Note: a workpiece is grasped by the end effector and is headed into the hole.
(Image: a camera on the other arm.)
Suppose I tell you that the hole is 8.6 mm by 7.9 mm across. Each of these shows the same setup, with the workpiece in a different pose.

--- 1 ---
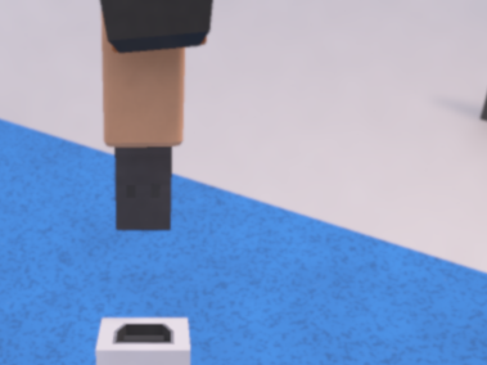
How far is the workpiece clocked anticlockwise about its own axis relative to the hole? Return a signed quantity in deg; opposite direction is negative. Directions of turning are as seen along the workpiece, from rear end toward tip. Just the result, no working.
0.0
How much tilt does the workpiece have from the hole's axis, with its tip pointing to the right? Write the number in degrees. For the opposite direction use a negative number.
-0.2
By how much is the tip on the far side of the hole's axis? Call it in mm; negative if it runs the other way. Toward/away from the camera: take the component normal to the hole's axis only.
0.0

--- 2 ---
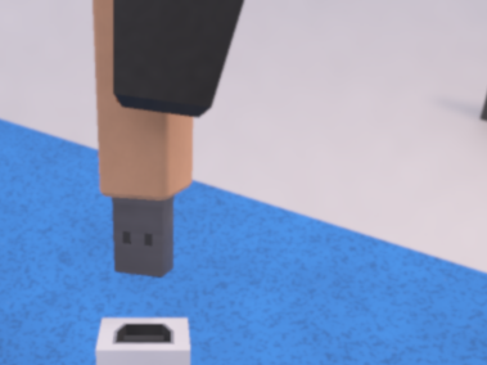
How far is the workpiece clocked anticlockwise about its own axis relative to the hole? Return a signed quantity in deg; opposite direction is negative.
-22.4
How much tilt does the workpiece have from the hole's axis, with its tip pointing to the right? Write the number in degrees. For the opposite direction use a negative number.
0.7
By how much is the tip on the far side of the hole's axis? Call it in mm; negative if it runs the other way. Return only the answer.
1.4

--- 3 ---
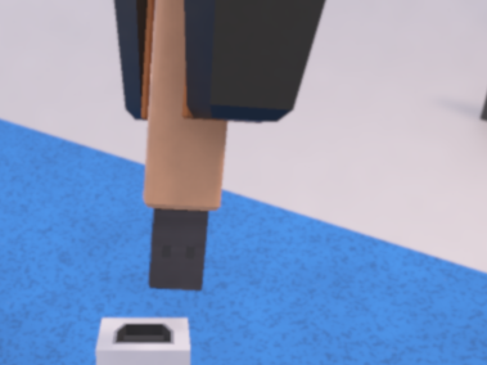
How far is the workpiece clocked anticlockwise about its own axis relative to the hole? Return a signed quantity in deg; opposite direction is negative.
2.6
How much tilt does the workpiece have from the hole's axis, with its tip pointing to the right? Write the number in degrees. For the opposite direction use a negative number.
-3.5
